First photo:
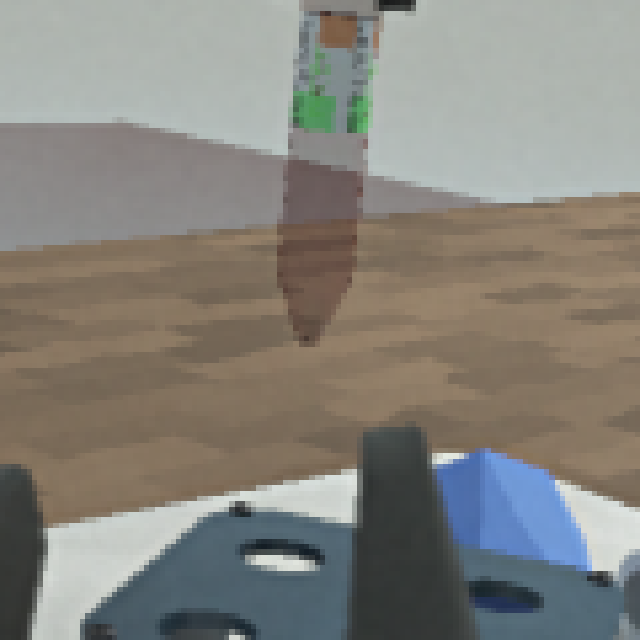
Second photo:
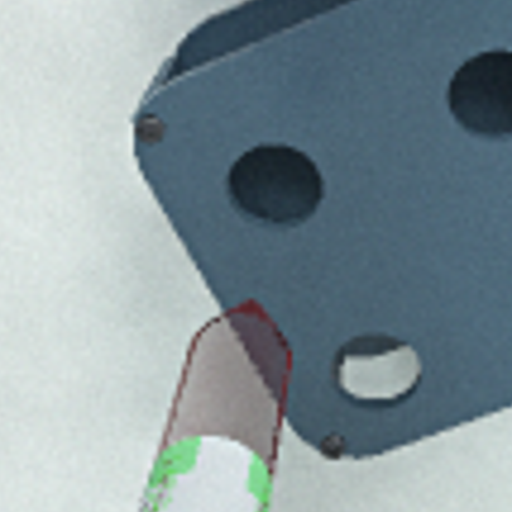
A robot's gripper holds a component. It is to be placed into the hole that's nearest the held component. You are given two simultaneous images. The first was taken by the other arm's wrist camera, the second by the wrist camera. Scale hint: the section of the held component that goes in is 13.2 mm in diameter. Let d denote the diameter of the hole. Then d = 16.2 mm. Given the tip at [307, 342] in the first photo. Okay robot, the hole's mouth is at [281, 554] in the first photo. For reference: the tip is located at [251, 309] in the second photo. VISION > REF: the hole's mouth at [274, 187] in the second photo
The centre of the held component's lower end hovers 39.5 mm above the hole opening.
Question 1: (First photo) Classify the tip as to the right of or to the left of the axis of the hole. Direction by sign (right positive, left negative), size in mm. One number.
0.7
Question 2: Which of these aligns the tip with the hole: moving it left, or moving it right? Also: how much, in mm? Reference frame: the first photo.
0.7 mm left
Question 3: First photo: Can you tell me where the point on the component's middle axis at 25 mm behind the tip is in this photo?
[322, 199]
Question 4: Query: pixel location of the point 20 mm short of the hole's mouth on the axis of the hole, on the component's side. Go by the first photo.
[292, 448]
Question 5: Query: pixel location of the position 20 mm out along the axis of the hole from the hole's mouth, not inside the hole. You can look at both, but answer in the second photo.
[261, 243]
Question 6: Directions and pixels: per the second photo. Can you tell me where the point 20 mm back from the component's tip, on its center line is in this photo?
[231, 395]
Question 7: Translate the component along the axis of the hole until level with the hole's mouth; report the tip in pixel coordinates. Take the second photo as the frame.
[279, 187]
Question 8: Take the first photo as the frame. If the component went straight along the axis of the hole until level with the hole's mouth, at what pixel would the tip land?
[285, 555]
